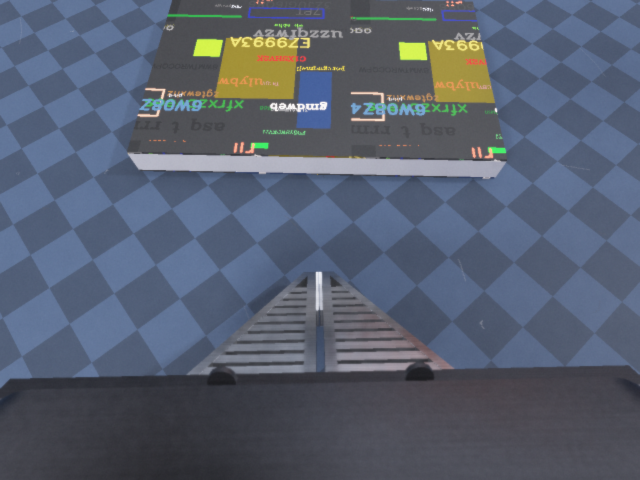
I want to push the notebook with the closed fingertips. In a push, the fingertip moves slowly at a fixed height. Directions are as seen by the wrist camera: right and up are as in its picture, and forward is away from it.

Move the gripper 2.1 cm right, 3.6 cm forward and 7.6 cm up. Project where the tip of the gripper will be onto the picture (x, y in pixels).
[370, 88]

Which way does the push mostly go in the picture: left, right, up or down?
up

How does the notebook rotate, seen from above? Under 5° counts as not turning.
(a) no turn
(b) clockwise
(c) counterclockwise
c
